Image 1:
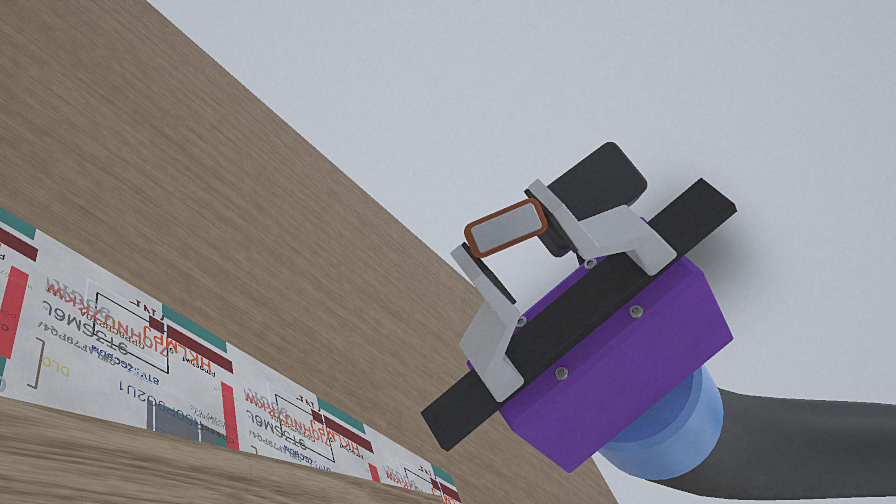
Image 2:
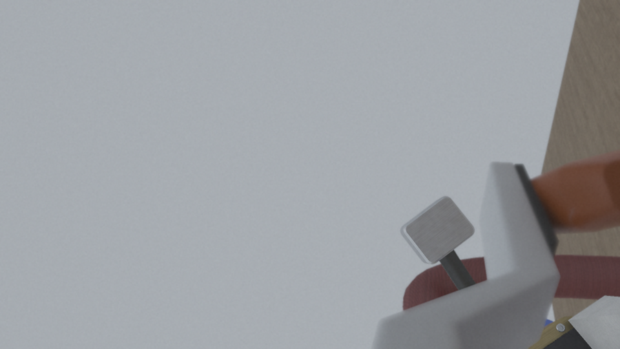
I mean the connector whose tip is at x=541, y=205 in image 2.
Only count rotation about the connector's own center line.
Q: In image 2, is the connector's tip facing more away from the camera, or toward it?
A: Away
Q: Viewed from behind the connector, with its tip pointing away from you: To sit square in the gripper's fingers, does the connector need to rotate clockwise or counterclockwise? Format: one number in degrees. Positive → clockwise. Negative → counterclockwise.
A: 17
